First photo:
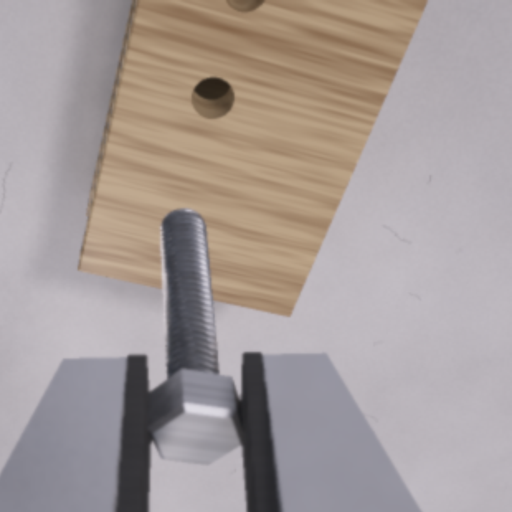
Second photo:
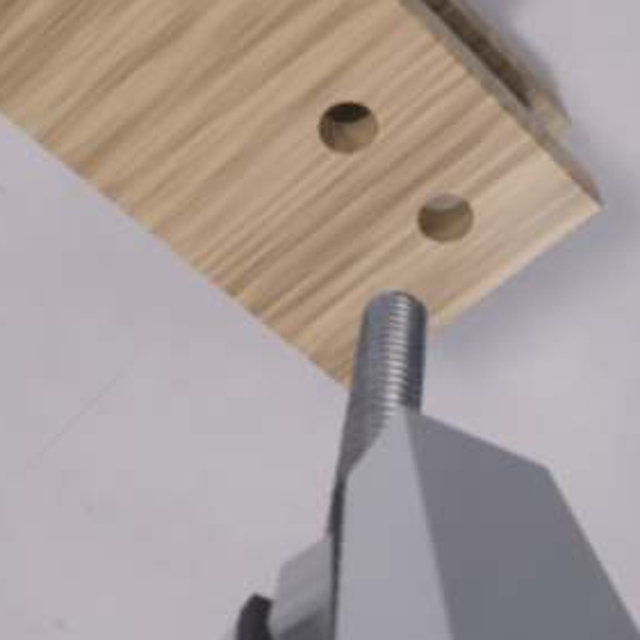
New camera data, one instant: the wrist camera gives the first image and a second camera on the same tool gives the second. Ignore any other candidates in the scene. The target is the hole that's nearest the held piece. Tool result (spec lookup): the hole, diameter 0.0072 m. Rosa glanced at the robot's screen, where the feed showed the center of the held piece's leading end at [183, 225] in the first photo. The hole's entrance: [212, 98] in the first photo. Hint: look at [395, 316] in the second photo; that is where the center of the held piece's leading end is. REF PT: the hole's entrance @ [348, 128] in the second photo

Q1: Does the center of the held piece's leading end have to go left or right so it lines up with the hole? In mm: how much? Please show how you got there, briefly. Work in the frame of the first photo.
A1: Tip at [183, 225], hole at [212, 98]
Gap along the axis ≈ 42.1 mm
Pushed straight in, it lands at [182, 93]
Its miss has a component of 30.3 px left
Scale that way ≈ 6.02 px/mm
Offset = 30.3 / 6.02 = 5.0 mm
=> right, 5.0 mm
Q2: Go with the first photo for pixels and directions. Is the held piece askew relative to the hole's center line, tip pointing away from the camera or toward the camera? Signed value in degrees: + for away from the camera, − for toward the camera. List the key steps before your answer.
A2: If it were straight, the held piece would be seen about 31° from end-on
It's seen about 38° from end-on
Its tail end leans 38 - 31 = 7° away from the camera, so its tip points toward the camera
=> -7
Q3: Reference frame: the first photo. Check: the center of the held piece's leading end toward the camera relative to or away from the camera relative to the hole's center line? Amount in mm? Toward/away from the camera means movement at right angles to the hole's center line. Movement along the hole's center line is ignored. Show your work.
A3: The first photo: tip at [183, 225], hole at [212, 98]
The second photo: tip at [395, 316], hole at [348, 128]
Let g be the gap along the axis, d the offset away from the first photo's camera, and s the offset to the right in the first photo
s ≈ -5.0 mm
In the first photo it looks 15.2 mm out along the axis: 0.39 g + 0.92 d + 0.04 s = 15.2
In the second photo it looks 16.7 mm out along the axis: 0.47 g - 0.46 d + 0.75 s = 16.7
Solving: g = 42.3 mm, d = -1.2 mm
=> toward, 1.2 mm
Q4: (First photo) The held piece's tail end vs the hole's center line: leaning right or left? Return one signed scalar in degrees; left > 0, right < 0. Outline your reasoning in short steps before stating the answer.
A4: Tip at [183, 225]
30 mm back along its center line: [194, 402]
If it were straight, that would be at [184, 376]
The difference has a component of 9.4 px right
At about 9.52 px/mm, that's 9.4 / 9.52 = 1.0 mm
Its tail end leans asin(1.0 / 30) = 2° that way, so its tip points left
=> -2
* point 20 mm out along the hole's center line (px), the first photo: [216, 153]
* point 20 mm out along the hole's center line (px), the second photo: [351, 218]
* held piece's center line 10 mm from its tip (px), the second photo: [386, 390]
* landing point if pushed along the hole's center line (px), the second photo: [376, 99]
